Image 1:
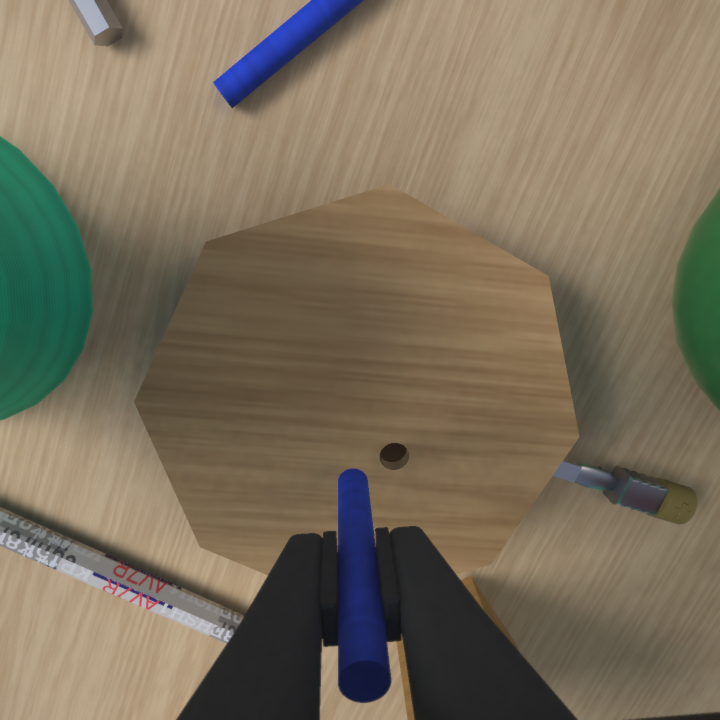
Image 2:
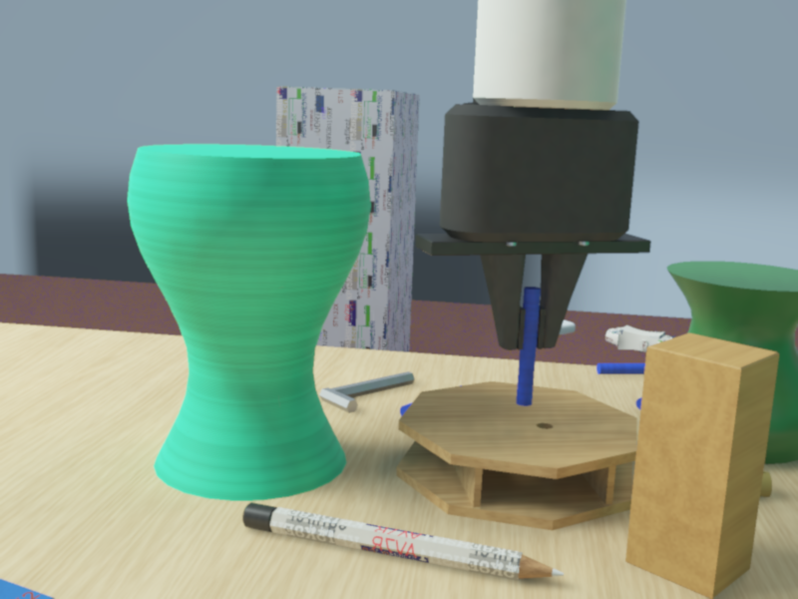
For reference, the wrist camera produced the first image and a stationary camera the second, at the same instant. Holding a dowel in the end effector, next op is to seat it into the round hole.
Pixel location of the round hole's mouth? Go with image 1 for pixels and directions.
(394, 456)

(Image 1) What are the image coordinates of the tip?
(352, 482)

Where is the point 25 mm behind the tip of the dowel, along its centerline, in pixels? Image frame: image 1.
(356, 546)

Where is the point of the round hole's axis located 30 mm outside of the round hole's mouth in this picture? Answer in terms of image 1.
(410, 521)

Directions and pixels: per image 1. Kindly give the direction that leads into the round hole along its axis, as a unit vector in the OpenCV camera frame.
[-0.04, -0.26, 0.96]

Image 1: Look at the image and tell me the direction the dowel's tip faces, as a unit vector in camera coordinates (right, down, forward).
[-0.04, -0.26, 0.96]

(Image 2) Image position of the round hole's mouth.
(544, 426)

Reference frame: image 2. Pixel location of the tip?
(524, 403)

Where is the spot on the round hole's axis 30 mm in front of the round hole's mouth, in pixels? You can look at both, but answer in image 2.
(549, 364)

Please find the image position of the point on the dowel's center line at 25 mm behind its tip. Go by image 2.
(527, 351)

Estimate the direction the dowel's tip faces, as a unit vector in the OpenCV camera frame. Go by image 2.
[-0.04, 0.98, 0.22]

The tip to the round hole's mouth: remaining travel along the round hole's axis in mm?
12 mm

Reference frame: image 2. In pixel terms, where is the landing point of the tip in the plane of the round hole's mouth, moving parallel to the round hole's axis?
(522, 427)

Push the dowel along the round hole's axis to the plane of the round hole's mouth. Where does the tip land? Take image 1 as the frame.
(351, 459)

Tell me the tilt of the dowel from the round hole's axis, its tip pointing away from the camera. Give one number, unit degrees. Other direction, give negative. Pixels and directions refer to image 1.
0

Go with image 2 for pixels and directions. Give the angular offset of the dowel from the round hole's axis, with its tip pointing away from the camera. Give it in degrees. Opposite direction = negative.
0
